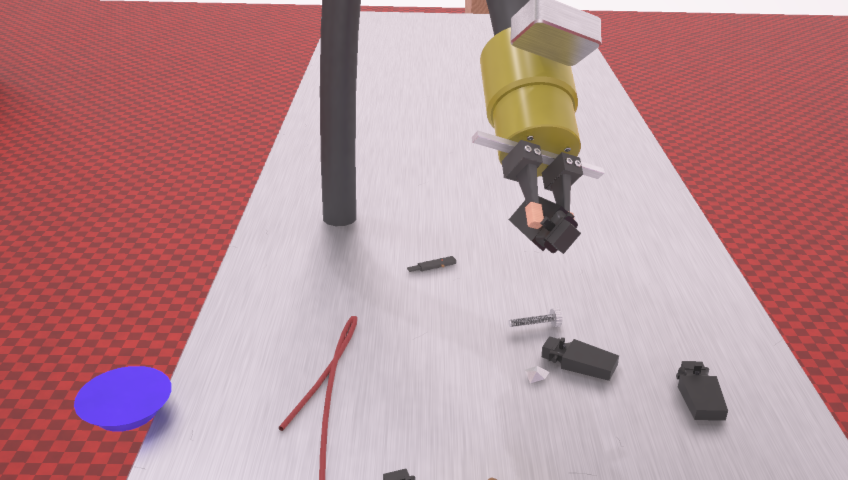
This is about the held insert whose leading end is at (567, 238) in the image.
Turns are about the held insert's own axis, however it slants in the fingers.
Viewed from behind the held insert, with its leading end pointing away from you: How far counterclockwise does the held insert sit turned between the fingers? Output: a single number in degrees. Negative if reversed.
24

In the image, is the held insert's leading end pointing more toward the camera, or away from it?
Toward

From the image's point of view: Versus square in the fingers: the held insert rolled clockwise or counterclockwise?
Clockwise
